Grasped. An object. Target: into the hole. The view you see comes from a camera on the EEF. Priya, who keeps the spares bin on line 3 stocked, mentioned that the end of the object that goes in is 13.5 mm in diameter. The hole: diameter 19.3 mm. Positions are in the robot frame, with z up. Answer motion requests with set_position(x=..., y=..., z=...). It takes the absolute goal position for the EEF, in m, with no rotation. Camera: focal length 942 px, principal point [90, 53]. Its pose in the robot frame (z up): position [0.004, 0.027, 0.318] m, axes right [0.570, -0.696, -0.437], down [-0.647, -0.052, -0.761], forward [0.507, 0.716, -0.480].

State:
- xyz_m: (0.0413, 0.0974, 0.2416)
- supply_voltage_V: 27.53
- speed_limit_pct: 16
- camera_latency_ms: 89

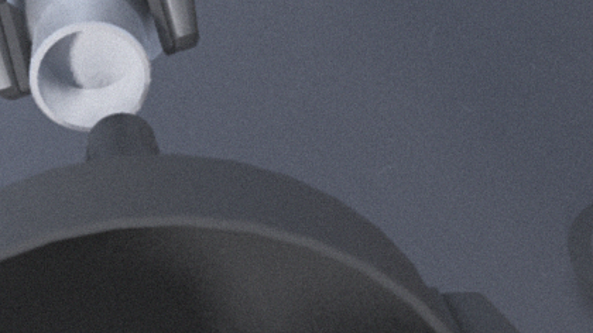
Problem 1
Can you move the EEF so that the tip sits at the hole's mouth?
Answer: set_position(x=0.0557, y=0.1168, z=0.2404)

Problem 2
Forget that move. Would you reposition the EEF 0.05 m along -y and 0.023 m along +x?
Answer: set_position(x=0.0643, y=0.0474, z=0.2416)
